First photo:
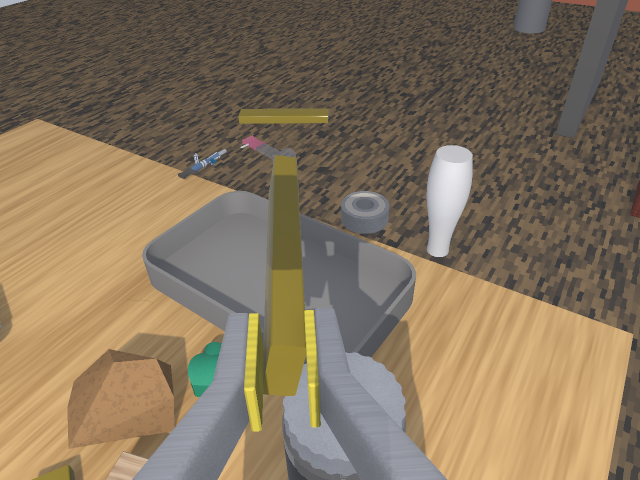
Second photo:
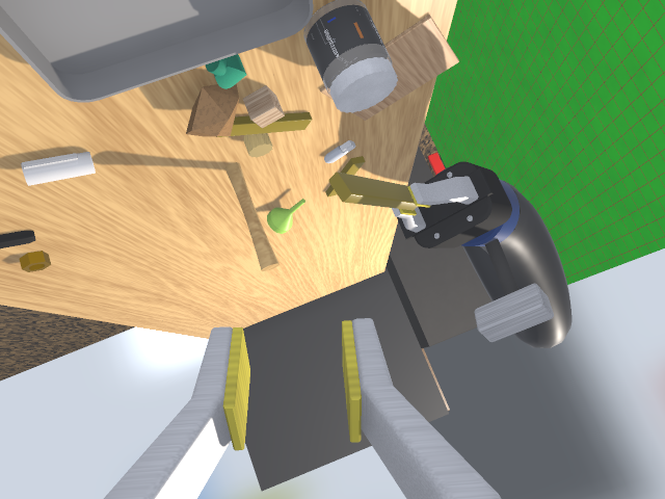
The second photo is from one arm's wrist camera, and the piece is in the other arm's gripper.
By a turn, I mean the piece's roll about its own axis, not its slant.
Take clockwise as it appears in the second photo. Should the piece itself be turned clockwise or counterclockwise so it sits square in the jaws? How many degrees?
12 degrees clockwise
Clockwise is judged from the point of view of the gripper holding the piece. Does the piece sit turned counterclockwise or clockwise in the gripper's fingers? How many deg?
12 degrees clockwise
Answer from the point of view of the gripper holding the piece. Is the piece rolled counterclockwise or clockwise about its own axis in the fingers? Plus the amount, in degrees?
12 degrees clockwise
